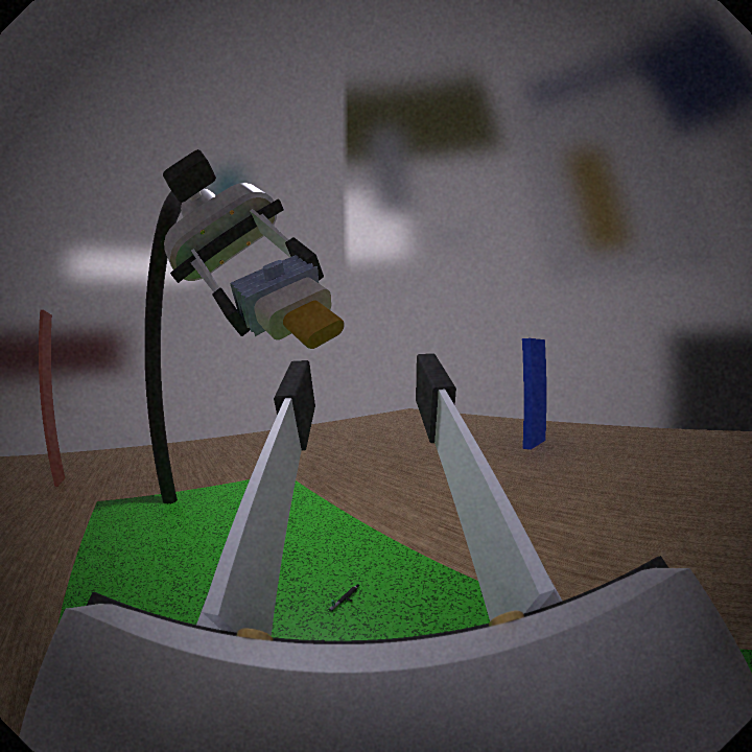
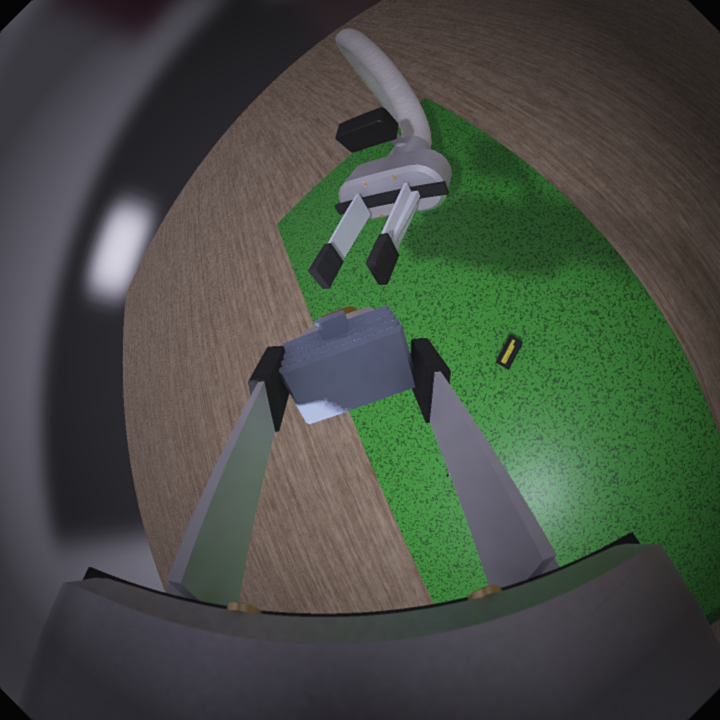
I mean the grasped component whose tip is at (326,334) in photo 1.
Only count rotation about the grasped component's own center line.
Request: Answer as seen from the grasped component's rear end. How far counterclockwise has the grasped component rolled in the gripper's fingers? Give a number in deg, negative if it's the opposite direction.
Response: 16
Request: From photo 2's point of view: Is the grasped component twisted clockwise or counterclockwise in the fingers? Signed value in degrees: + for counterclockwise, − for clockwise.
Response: 16
